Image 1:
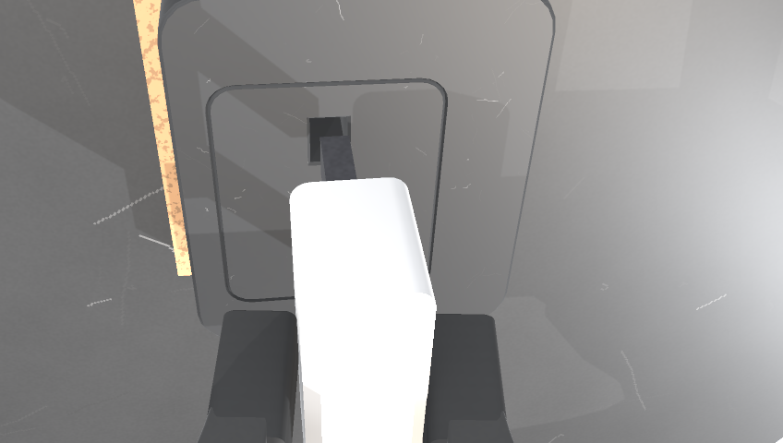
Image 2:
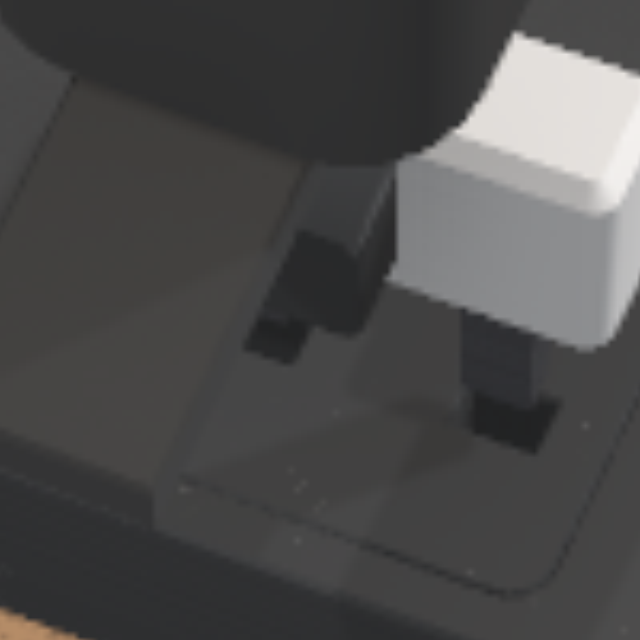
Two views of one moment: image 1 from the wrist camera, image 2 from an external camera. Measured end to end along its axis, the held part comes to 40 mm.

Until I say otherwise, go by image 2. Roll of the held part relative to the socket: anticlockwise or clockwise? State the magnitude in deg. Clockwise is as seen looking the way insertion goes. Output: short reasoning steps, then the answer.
Across its leading end, its midline runs from (225, 284) to (538, 395)
Matched to the socket, that would run from (226, 283) to (538, 396)
So it's rolled about 0°
Answer: 0°
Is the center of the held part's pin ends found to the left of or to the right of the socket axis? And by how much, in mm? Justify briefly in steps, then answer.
Leading end at (381, 339), socket at (382, 367)
Gap along the axis ≈ 3.2 mm
Pushed straight in, it lands at (380, 361)
Its miss has a component of 1.2 px to the left
Scale that way ≈ 11.93 px/mm
Offset = 1.2 / 11.93 = 0.1 mm
Answer: 0.1 mm left
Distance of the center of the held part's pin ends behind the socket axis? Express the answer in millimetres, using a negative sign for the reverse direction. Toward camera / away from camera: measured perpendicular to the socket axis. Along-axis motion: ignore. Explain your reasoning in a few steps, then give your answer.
Image 2: leading end at (381, 339), socket at (382, 367)
Image 1: leading end at (335, 212), socket at (329, 200)
Let g be the gap along the axis, d the offset away from image 2's camera, and s the offset to the right in image 2
s ≈ -0.1 mm
In image 2 it looks 2.3 mm out along the axis: 0.56 g + 0.83 d = 2.3
In image 1 it looks 1.8 mm out along the axis: 0.64 g - 0.22 d + 0.73 s = 1.8
Solving: g = 3.1 mm, d = 0.6 mm
Answer: 0.6
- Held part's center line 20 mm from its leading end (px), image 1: (349, 310)
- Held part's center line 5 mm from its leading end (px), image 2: (381, 306)
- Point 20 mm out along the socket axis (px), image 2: (383, 230)
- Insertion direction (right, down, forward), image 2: [0.01, 0.64, 0.77]
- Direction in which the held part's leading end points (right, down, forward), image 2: [0.01, 0.64, 0.77]
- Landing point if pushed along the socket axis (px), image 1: (333, 198)
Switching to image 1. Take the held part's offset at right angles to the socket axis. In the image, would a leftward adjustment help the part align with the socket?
Yes
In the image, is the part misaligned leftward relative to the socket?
No
